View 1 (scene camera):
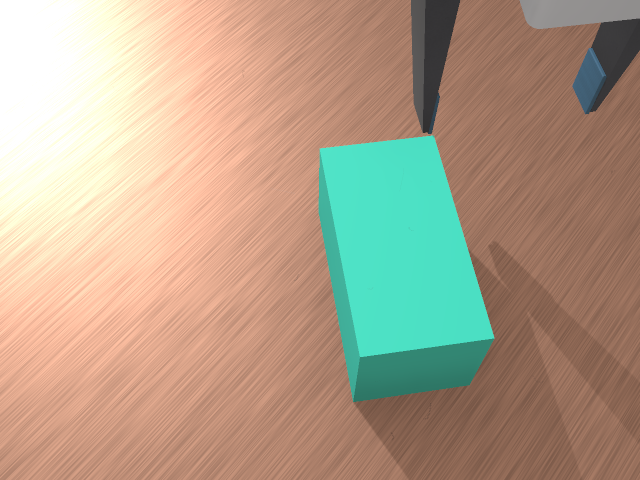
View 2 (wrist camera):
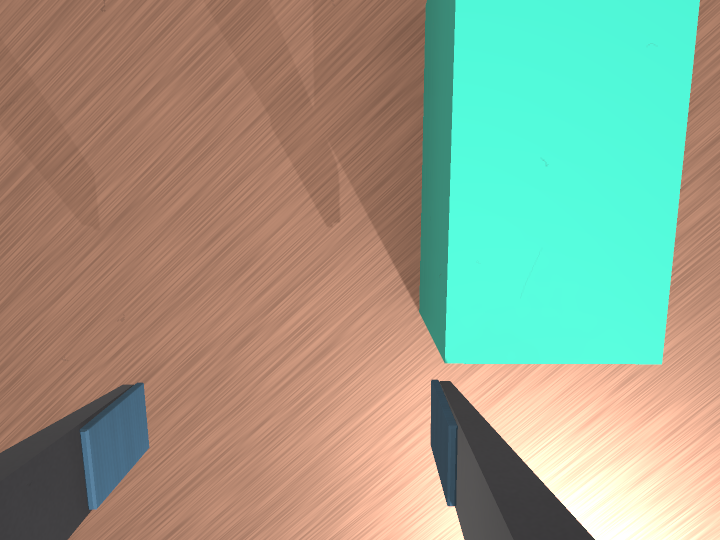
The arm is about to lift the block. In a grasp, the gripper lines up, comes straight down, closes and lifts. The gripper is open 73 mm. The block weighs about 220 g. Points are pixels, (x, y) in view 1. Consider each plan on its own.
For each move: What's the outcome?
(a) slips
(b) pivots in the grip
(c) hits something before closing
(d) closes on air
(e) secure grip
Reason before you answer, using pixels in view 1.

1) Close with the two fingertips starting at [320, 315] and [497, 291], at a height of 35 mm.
Way in: clear.
The fingers overlap it by 15 mm from their tips.
Width at the pads: 50 mm
Once gripped, the pads press on it head-on.
Weight: about 220 g
Center of mass: [394, 266], 23 mm horizontally from the middle of where it's gripped
The pads can hold that.
Answer: e

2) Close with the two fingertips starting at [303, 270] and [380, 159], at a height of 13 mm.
Way in: clear.
The fingers overlap it by 37 mm from their tips.
They meet a corner or a slope.
That's too steep for friction to hold.
Answer: a

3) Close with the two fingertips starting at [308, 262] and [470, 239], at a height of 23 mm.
Way in: clear.
The fingers overlap it by 27 mm from their tips.
Width at the pads: 50 mm
Once gripped, the pads press on it head-on.
Weight: about 220 g
Center of mass: [394, 266], 9 mm horizontally from the middle of where it's gripped
The pads can hold that.
Answer: e

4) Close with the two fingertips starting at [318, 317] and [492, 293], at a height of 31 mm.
Way in: clear.
The fingers overlap it by 19 mm from their tips.
Width at the pads: 50 mm
Once gripped, the pads press on it head-on.
Weight: about 220 g
Center of mass: [394, 266], 21 mm horizontally from the middle of where it's gripped
The pads can hold that.
Answer: e

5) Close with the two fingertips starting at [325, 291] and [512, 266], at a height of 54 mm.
Way in: clear.
Between the pads: nothing. They close 4 mm short of it.
Answer: d
